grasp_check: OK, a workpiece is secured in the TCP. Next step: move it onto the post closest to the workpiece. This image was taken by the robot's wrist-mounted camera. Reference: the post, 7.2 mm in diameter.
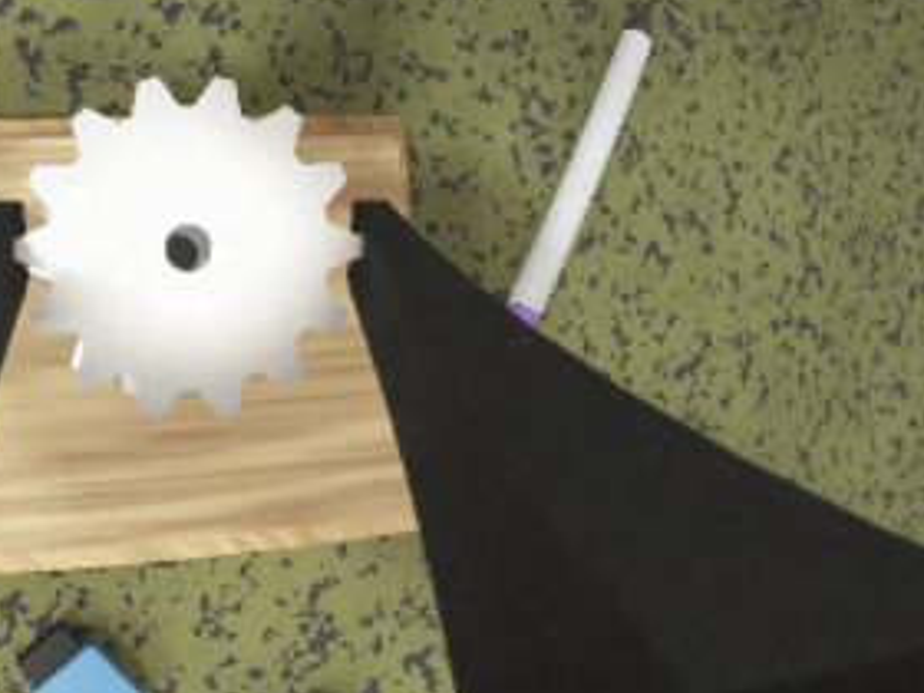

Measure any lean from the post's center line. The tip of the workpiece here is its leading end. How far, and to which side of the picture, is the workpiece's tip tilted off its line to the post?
10° to the right
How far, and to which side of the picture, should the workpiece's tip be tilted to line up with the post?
10° to the left
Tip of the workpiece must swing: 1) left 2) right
1
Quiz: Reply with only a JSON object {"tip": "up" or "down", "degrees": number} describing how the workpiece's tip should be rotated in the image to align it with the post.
{"tip": "down", "degrees": 7}
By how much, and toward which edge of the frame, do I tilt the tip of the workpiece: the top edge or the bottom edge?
7° toward the bottom edge
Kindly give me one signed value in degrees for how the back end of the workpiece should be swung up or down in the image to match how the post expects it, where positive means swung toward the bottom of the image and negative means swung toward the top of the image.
-7°
